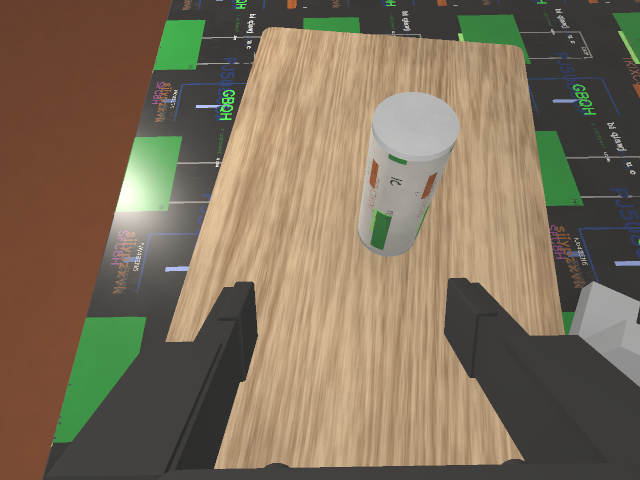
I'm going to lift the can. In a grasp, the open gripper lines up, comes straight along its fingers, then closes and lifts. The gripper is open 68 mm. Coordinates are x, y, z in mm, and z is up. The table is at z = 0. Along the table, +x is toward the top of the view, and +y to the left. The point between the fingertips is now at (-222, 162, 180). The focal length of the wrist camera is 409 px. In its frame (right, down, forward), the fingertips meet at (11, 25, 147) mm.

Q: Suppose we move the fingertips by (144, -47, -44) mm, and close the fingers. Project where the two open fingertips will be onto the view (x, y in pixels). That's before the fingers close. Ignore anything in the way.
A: (358, 109) and (468, 107)

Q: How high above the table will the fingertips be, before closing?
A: 136 mm

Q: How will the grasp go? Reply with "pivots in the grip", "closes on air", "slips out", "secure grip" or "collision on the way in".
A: secure grip
